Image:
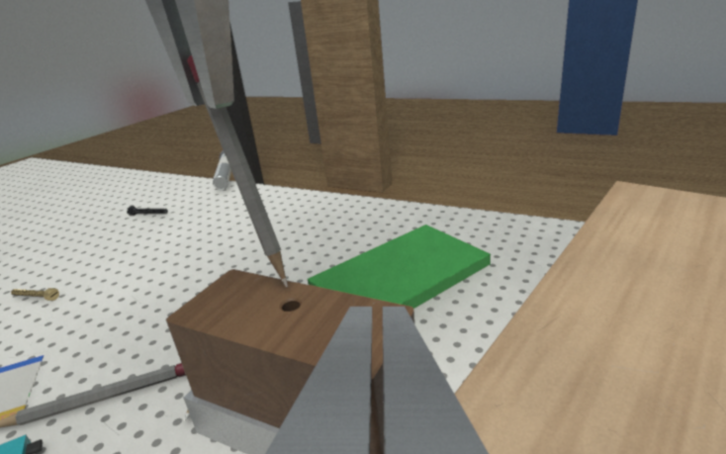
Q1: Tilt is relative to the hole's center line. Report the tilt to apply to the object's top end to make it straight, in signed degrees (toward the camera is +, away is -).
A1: +18°
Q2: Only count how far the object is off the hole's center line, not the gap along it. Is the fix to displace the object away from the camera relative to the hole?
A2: No
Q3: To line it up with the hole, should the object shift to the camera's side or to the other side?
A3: the camera's side
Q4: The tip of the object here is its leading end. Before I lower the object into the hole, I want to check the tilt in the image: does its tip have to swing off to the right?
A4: No
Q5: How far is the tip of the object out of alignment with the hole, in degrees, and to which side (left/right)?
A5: 9 degrees, right
